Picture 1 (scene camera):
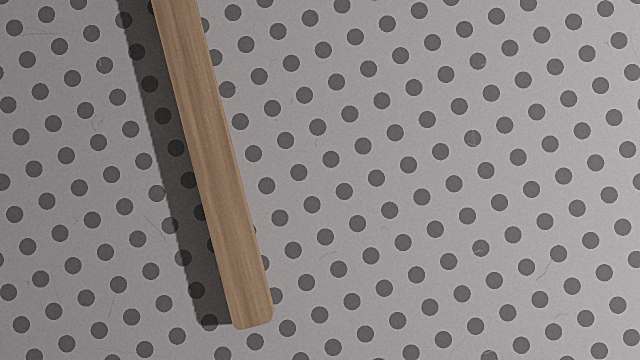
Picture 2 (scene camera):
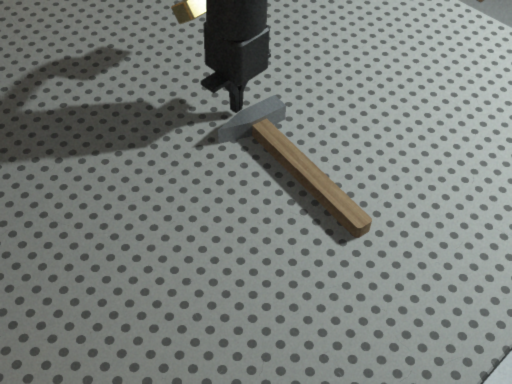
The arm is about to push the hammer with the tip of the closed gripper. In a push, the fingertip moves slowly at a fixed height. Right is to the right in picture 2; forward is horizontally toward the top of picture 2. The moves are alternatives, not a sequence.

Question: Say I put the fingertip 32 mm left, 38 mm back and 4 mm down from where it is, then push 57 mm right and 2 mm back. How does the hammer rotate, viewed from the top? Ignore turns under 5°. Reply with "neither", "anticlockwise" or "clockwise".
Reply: anticlockwise

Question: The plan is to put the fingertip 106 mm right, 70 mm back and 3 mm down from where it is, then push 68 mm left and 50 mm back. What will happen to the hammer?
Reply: It slides, and turns clockwise by about 35° (seen from above).

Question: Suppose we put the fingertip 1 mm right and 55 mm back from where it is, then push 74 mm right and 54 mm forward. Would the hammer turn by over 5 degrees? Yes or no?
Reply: Yes

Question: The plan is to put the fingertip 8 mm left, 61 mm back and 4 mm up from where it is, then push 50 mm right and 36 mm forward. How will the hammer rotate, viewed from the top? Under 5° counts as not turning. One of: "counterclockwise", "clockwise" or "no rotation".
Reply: counterclockwise

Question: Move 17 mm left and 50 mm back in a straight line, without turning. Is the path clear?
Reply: No.

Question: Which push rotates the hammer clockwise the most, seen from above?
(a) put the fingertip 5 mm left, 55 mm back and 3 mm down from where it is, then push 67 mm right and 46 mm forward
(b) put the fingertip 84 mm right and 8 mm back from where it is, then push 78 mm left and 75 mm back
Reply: (b)

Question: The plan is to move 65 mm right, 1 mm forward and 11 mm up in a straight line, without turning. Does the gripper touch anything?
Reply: Yes

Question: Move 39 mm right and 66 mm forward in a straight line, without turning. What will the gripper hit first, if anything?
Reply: Nothing

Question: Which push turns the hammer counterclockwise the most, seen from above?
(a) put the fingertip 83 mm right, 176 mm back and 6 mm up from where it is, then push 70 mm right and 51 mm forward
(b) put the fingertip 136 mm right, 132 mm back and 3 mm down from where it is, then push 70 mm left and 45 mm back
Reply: (a)

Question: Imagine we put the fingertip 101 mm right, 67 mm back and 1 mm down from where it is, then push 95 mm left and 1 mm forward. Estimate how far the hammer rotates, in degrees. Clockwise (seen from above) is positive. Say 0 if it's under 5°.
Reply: 59

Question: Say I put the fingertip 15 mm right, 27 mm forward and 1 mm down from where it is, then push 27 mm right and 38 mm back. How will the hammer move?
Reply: It slides, and turns clockwise by about 20° (seen from above).
